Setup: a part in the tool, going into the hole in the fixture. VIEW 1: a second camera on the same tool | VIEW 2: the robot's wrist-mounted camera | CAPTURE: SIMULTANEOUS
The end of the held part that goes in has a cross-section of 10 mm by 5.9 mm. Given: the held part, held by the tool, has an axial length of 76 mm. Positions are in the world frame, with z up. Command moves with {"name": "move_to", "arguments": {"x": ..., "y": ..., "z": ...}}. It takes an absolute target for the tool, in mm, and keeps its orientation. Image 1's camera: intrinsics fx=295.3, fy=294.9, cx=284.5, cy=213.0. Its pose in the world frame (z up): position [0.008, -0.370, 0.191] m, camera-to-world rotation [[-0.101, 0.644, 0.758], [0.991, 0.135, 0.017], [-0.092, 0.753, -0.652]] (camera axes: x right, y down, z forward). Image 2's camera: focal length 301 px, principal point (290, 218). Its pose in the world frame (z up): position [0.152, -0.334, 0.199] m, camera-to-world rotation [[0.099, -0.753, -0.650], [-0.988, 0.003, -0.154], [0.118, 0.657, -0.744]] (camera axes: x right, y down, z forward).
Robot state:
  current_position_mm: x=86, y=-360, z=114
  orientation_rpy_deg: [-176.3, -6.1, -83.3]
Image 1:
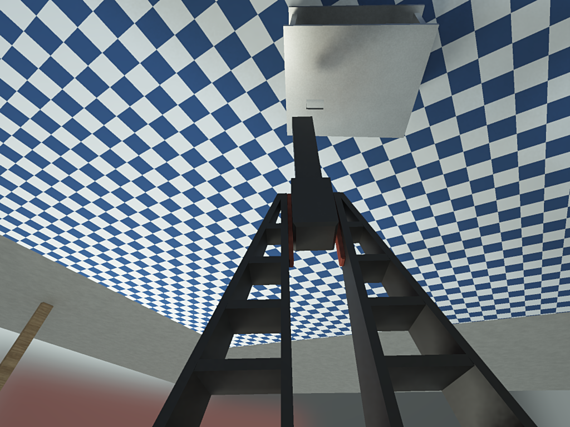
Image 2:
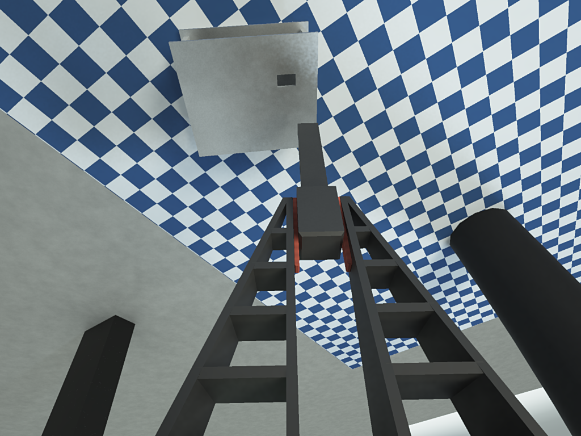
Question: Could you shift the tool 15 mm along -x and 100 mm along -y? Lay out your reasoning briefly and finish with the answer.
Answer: Now at x=86, y=-360, z=114
Move by x=-15, y=-100, z=0
x: 86 - 15 = 71
y: -360 - 100 = -460
z: 114 + 0 = 114
So: {"name": "move_to", "arguments": {"x": 71, "y": -460, "z": 114}}
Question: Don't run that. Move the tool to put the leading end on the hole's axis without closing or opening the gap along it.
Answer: {"name": "move_to", "arguments": {"x": 97, "y": -353, "z": 114}}
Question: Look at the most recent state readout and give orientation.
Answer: [-176.3, -6.1, -83.3]
